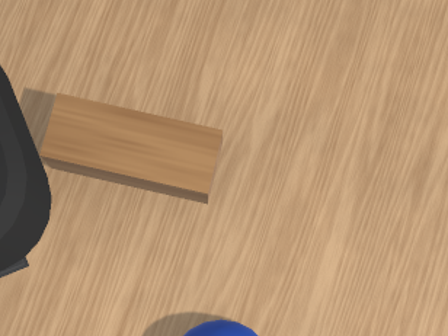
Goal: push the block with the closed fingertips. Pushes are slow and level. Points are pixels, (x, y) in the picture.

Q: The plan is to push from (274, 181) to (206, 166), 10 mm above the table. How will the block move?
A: It slides along with almost no turn.
